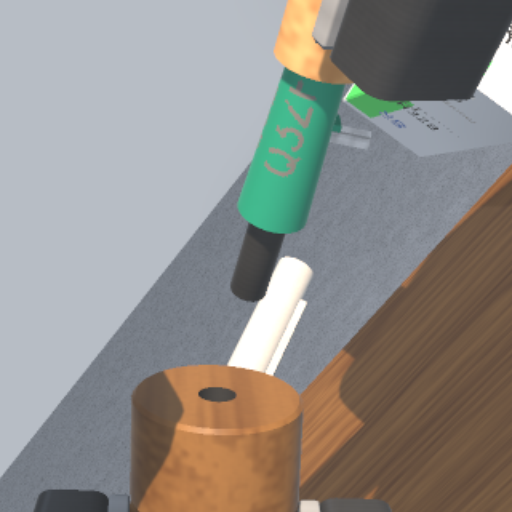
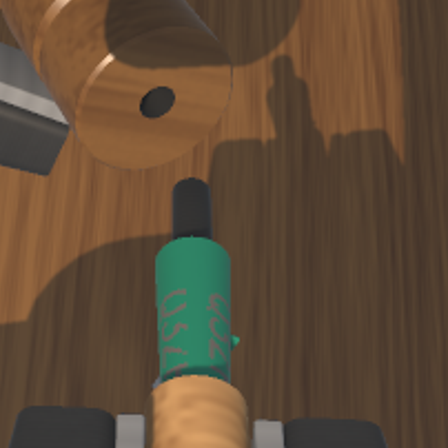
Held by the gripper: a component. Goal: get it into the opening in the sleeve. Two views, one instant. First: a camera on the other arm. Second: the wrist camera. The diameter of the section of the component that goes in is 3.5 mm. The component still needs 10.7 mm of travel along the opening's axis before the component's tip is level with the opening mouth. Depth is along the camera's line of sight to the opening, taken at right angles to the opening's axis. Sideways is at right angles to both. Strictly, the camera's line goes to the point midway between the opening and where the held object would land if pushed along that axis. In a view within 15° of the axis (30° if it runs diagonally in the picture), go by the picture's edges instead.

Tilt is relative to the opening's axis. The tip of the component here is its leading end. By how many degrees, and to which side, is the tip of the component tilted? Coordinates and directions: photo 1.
12° to the left
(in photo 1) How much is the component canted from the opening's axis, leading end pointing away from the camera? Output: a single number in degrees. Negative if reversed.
22
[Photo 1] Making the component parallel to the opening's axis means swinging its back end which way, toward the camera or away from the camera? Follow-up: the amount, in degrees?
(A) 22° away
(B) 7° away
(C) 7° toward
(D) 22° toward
A
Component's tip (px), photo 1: [247, 290]
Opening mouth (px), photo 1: [217, 394]
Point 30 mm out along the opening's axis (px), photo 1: [228, 88]
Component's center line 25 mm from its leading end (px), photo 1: [320, 58]
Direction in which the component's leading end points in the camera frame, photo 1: [-0.19, 0.82, 0.53]
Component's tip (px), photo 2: [191, 191]
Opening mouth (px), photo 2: [157, 102]
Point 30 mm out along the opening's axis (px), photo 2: [314, 318]
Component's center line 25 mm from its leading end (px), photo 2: [195, 413]
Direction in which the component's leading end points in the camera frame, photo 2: [0.05, -0.52, 0.85]
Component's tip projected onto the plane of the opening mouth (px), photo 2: [143, 123]
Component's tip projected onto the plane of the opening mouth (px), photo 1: [243, 396]
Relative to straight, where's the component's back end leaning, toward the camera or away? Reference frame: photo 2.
It's leaning toward the camera.
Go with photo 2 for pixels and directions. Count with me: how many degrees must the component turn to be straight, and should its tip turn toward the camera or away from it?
13 degrees, toward the camera.
